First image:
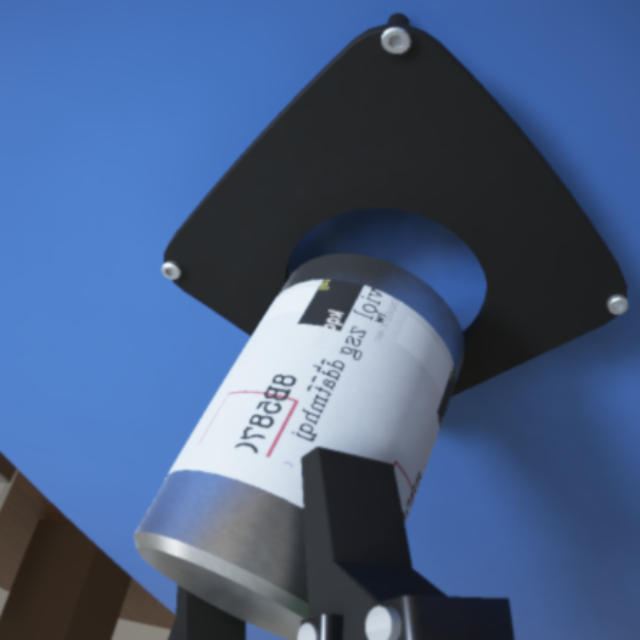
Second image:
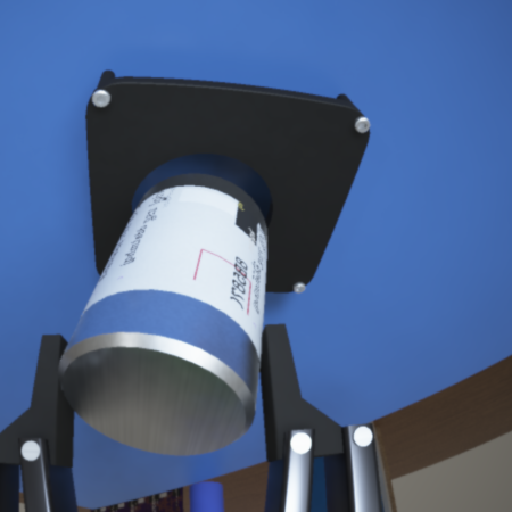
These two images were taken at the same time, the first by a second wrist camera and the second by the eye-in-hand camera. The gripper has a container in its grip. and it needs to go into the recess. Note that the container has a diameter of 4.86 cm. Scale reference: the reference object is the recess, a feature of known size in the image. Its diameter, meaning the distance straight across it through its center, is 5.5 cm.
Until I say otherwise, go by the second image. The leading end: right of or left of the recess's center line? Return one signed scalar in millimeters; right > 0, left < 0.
-1.5
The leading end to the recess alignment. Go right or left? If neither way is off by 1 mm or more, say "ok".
right
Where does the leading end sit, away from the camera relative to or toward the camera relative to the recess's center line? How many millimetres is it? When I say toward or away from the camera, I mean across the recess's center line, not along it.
toward, 1.6 mm
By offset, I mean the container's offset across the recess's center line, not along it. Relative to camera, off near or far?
Near
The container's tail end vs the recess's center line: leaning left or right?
left
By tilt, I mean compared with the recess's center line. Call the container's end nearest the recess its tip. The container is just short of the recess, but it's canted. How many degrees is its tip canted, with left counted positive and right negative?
-11.1°
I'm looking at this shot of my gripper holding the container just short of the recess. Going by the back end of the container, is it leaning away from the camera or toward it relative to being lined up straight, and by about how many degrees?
Toward the camera, 8.9°
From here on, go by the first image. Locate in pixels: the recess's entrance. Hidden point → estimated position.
(385, 296)
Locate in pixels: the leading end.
(373, 324)
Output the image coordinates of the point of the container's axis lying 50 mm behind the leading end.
(293, 490)
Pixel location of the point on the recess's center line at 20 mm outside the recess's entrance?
(379, 347)
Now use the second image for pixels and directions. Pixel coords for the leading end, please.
(200, 231)
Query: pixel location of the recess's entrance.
(202, 214)
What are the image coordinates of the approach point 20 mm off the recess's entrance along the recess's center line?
(206, 250)
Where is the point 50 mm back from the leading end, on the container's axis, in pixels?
(173, 329)
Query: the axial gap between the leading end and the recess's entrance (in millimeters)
11.5 mm
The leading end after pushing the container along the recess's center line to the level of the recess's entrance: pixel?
(198, 212)
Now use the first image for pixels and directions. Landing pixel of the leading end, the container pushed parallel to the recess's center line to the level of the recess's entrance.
(377, 296)
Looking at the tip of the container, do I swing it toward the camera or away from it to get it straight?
Away
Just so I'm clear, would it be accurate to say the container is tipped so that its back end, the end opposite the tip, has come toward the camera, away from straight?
No
